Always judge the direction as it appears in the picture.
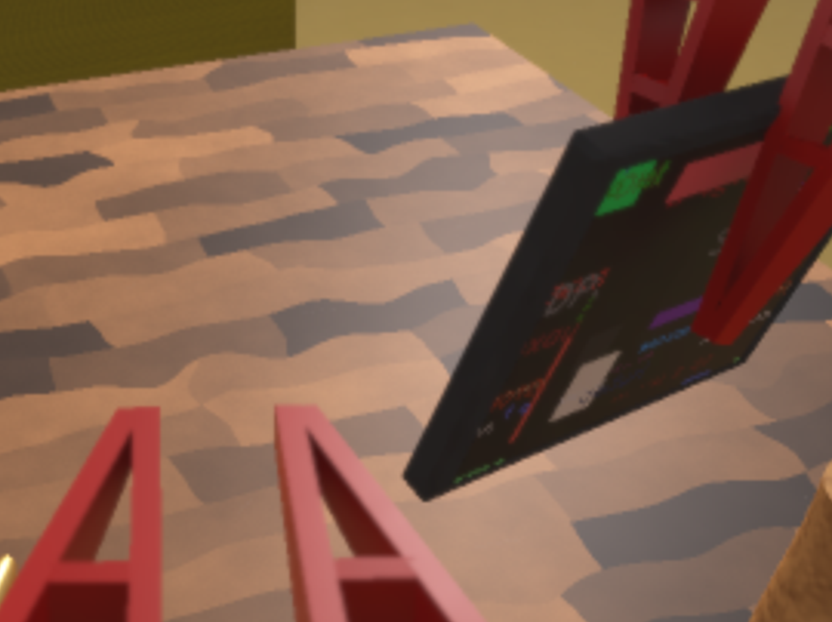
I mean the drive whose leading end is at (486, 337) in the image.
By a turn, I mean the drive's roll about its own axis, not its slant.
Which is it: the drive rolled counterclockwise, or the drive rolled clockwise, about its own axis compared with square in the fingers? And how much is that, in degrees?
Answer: 18.6° clockwise
